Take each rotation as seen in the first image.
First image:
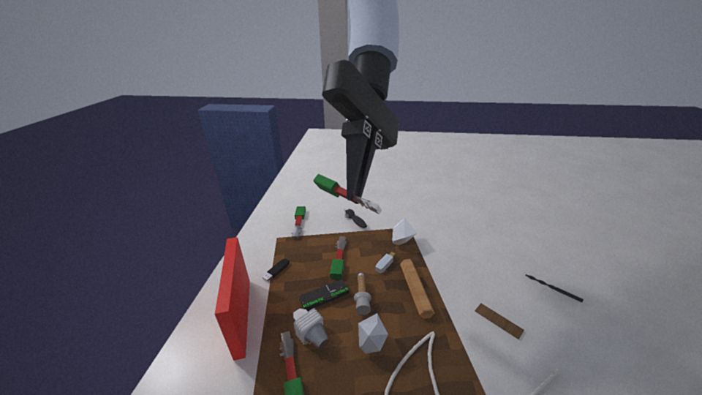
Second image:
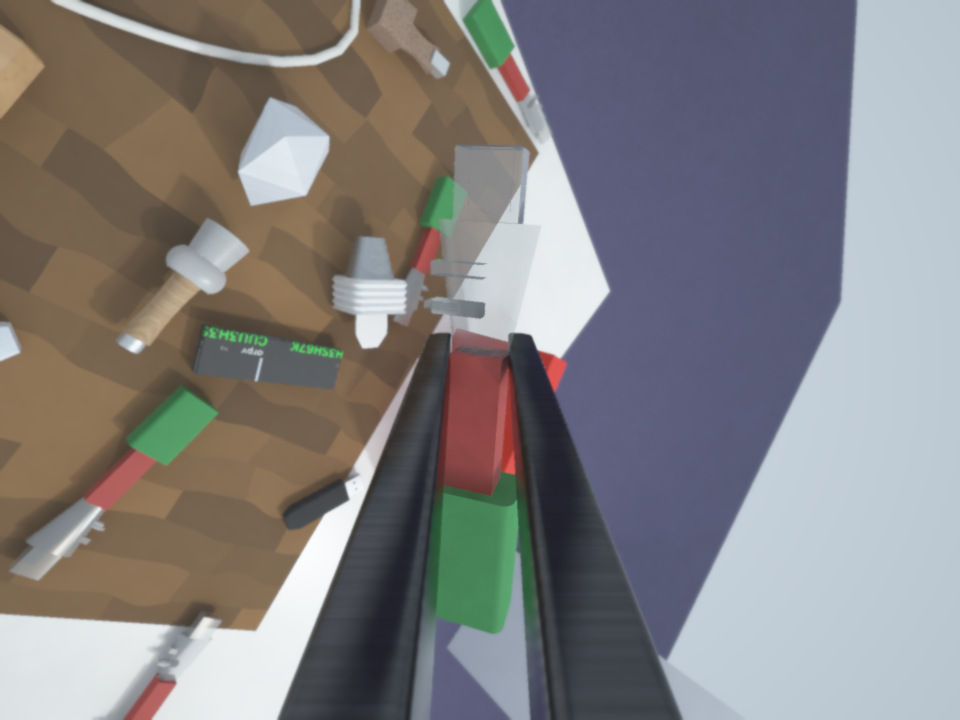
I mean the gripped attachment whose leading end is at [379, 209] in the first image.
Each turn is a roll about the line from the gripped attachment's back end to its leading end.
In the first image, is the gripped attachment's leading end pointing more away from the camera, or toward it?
Toward
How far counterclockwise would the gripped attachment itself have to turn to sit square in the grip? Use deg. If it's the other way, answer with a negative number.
+17
